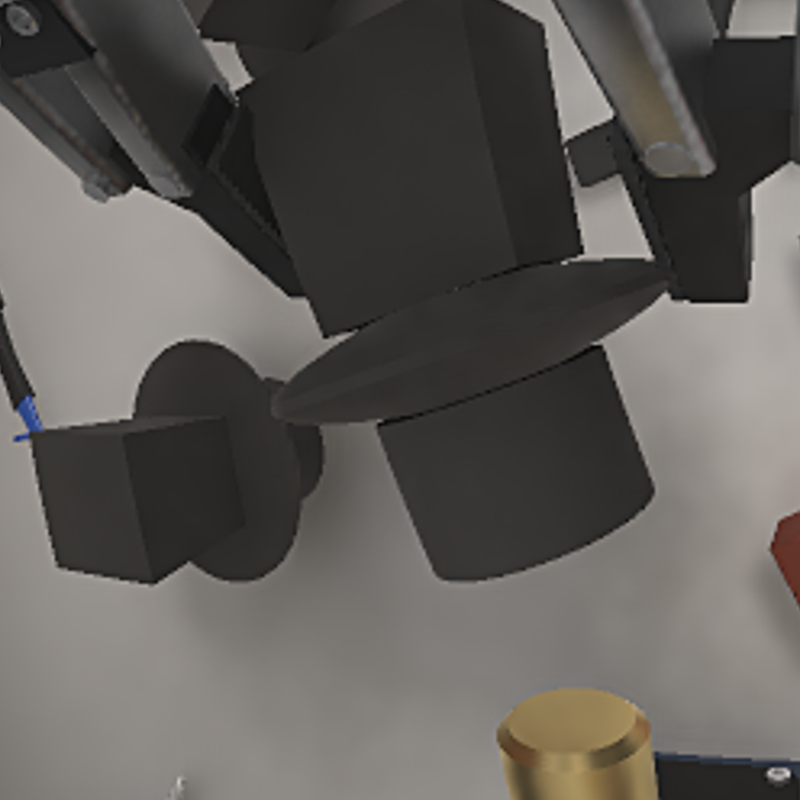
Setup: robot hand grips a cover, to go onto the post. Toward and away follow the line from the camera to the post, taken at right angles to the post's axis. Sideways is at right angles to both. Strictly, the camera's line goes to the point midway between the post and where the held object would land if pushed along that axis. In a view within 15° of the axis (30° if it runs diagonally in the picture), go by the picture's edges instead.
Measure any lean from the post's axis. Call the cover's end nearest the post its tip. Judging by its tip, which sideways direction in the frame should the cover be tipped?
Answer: Left

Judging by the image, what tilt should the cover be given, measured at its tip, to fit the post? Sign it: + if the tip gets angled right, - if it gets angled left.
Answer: -17°

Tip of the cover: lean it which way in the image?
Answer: Left

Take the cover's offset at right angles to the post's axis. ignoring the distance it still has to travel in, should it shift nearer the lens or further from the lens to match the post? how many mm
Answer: nearer the lens, 2 mm

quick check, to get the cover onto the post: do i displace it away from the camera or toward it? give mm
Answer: toward the camera, 2 mm

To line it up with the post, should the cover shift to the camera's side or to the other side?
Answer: the camera's side
